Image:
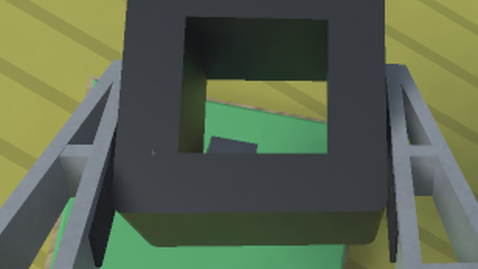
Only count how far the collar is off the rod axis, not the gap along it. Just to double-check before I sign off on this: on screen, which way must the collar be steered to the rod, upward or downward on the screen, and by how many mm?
Downward, 3.1 mm

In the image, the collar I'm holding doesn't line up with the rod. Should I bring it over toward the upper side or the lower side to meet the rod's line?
lower

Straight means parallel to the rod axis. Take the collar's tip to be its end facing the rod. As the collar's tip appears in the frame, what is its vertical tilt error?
Tip tilted down

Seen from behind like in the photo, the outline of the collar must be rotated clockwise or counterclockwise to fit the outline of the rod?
clockwise

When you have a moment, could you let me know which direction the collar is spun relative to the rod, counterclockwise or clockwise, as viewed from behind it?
Counterclockwise

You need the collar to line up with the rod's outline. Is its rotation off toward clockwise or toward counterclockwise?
It's off toward counterclockwise.

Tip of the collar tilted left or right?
Right

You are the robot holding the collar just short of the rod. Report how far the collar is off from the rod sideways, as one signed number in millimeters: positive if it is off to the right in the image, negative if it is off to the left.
+4.3 mm
